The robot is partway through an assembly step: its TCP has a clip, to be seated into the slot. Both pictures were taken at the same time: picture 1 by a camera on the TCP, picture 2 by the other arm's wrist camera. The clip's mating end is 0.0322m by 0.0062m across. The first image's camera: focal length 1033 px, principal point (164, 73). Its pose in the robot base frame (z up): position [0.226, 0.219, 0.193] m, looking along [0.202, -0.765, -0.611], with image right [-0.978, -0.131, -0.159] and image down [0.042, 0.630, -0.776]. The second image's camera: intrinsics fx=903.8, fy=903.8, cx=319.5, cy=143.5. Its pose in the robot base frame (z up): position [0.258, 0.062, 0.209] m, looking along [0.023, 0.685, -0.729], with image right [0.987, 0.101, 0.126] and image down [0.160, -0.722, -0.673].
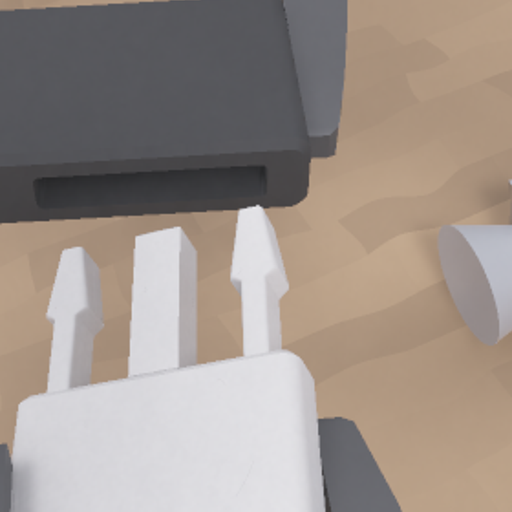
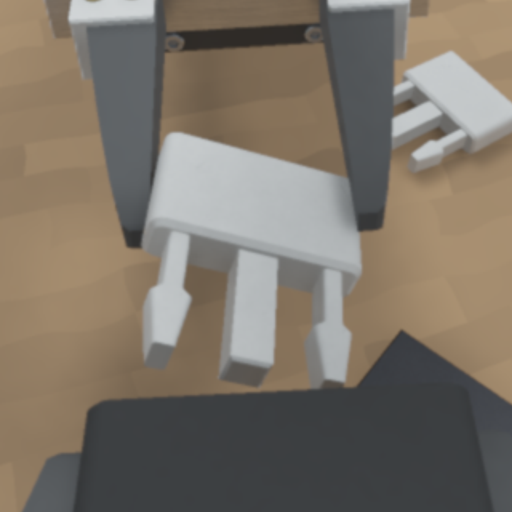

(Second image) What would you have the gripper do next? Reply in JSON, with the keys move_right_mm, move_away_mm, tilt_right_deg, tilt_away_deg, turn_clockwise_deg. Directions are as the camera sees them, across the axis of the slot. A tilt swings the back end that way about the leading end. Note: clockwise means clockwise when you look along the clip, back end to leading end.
{"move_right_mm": 1.7, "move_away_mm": -2.0, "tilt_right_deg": -4, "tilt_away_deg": -2, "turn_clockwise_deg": 20}
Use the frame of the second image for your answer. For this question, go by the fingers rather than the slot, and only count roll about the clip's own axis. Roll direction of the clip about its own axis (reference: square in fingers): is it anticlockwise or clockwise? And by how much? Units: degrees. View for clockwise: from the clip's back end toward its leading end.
21° anticlockwise
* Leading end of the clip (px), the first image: (166, 241)
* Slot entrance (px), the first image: (151, 187)
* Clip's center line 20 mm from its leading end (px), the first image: (163, 376)
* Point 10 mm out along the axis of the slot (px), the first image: (153, 244)
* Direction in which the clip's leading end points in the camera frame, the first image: [0.02, -0.71, 0.70]
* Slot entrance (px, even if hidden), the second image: (257, 416)
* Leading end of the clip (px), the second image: (245, 374)
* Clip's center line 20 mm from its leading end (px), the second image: (252, 270)
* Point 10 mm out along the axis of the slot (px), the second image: (256, 354)
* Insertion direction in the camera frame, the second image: [0.07, 0.68, -0.73]
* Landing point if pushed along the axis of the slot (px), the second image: (245, 424)
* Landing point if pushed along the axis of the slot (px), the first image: (164, 195)
